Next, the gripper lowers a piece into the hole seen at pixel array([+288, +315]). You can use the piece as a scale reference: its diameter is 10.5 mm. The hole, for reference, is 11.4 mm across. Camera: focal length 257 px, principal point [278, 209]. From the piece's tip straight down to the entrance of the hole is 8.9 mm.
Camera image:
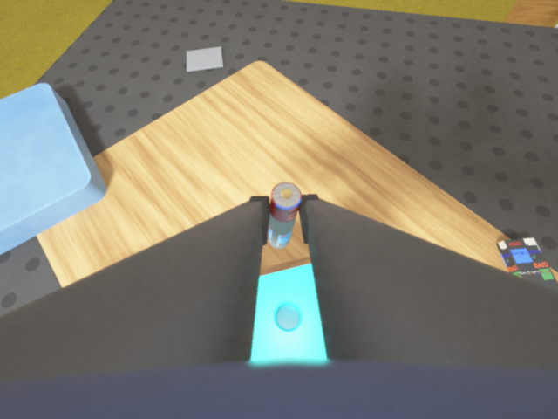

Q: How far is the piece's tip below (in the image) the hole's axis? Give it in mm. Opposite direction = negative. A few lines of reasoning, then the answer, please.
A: Tip at [278, 238], hole at [288, 315]
Gap along the axis ≈ 8.9 mm
Pushed straight in, it lands at [279, 244]
Its miss has a component of 71.2 px toward the top of the picture
Scale that way ≈ 2.07 px/mm
Offset = 71.2 / 2.07 = 34.4 mm
=> -34.4
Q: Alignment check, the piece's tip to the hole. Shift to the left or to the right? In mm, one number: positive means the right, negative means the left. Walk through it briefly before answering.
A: Tip at [278, 238], hole at [288, 315]
Gap along the axis ≈ 8.9 mm
Pushed straight in, it lands at [279, 244]
Its miss has a component of 8.1 px to the left
Scale that way ≈ 2.03 px/mm
Offset = 8.1 / 2.03 = 4.0 mm
=> 4.0
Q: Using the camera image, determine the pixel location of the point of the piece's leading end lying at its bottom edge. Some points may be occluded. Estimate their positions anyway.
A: [278, 248]
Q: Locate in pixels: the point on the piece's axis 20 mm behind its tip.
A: [281, 222]
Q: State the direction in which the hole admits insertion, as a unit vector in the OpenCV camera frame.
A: [0.03, 0.43, 0.90]
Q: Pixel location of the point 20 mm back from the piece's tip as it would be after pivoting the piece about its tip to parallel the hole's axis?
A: [277, 222]
